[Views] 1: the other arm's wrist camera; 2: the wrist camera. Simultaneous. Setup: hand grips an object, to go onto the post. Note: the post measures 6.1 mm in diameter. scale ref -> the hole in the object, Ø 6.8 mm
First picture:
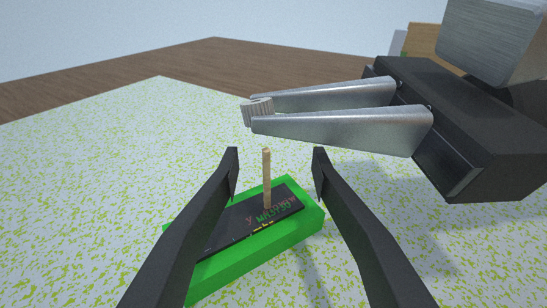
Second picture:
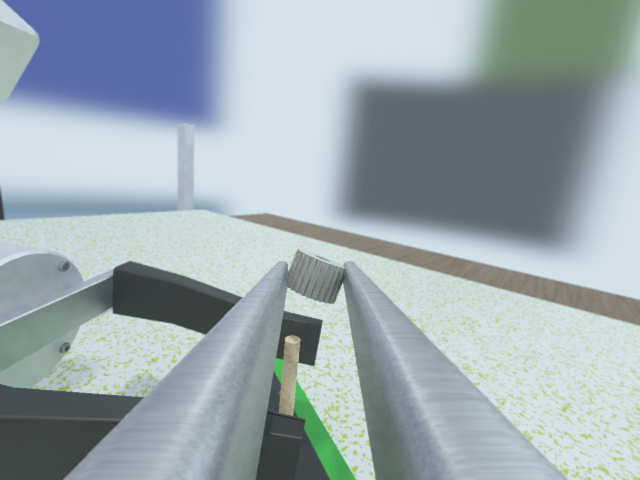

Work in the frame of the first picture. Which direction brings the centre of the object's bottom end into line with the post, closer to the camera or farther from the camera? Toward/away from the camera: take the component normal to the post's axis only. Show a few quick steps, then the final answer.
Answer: The first picture: bottom at (260, 122), post at (266, 149)
The second picture: bottom at (309, 292), post at (292, 339)
Let g be the gap along the axis, d the offset away from the first picture's camera, and s the offset to the right in the first picture
s ≈ -3.4 mm
In the first picture it looks 18.3 mm out along the axis: 0.81 g + 0.59 d + 0.01 s = 18.3
In the second picture it looks 4.9 mm across the axis (right is positive): 1.0 d - 0.07 s = 4.9
Solving: g = 19.2 mm, d = 4.7 mm
Answer: closer
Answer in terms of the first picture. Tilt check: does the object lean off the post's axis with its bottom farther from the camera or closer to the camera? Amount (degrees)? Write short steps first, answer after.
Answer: If it were straight, the object would be seen about 61° from end-on
It's seen about 76° from end-on
Its top leans 76 - 61 = 15° farther from the camera, so its bottom points closer to the camera
Answer: closer, 15°
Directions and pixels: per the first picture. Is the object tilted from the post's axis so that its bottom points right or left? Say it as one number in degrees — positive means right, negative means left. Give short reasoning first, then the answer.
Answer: Bottom at (260, 122)
10 mm back along its center line: (257, 107)
If it were straight, that would be at (260, 108)
The difference has a component of 2.8 px left
At about 1.55 px/mm, that's 2.8 / 1.55 = 1.8 mm
Its top leans asin(1.8 / 10) = 10° that way, so its bottom points right
Answer: 10
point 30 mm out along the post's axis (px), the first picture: (265, 110)
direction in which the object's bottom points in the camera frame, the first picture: [0.19, 0.91, 0.38]
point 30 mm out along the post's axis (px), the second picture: (299, 267)
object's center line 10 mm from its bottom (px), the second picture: (318, 268)
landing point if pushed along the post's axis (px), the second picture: (305, 336)
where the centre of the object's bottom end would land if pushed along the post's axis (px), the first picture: (261, 146)
